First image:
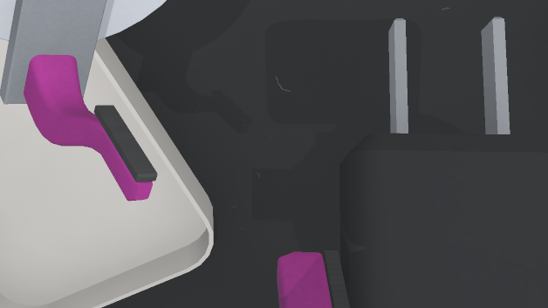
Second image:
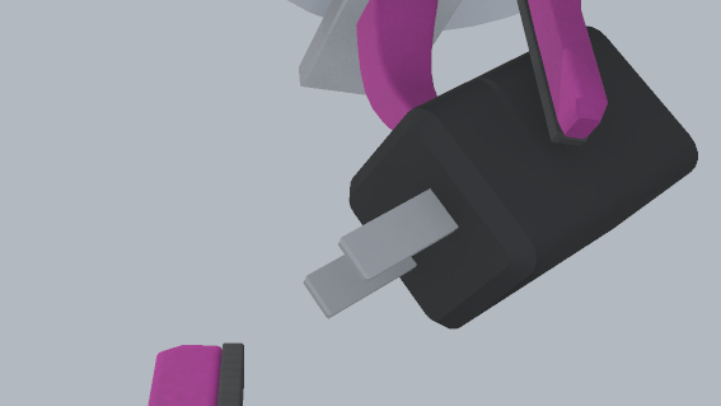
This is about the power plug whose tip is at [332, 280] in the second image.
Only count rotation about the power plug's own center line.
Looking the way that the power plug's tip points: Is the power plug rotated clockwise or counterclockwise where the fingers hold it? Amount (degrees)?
5° counterclockwise
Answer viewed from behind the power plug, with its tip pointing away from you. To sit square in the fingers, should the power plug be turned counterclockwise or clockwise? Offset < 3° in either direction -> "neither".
clockwise
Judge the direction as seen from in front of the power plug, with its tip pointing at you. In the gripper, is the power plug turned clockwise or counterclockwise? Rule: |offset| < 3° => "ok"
clockwise
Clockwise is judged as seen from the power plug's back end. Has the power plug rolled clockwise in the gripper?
no
